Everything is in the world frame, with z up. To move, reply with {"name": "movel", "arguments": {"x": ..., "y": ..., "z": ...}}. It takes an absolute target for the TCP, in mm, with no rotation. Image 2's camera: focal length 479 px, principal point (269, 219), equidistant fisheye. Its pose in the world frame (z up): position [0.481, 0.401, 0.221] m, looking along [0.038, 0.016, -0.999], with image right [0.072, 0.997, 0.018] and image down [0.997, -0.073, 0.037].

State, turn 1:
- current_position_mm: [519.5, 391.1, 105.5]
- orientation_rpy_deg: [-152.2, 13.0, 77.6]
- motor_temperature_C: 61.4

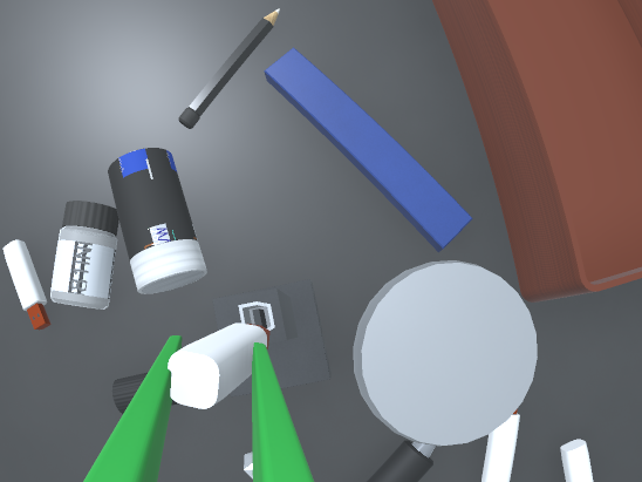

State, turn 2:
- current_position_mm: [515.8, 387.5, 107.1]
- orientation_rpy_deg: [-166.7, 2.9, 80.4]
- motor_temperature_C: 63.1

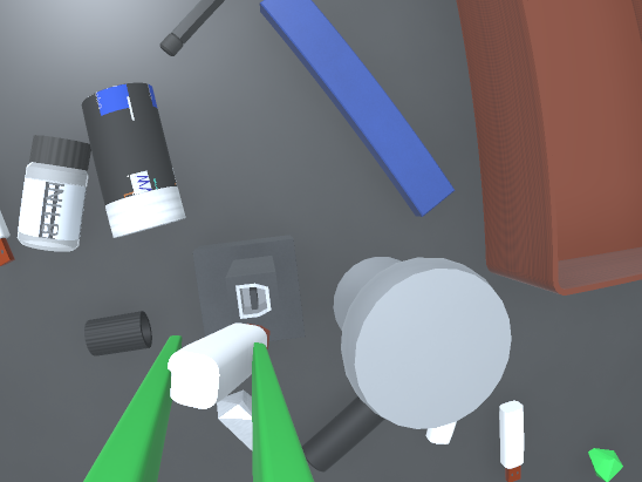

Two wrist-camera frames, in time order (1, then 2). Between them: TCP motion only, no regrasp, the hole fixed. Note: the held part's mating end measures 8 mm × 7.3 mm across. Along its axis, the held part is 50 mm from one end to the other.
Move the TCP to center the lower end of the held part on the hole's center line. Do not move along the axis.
{"name": "movel", "arguments": {"x": 506.5, "y": 386.9, "z": 107.1}}
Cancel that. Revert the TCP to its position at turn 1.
{"name": "movel", "arguments": {"x": 519.5, "y": 391.1, "z": 105.5}}
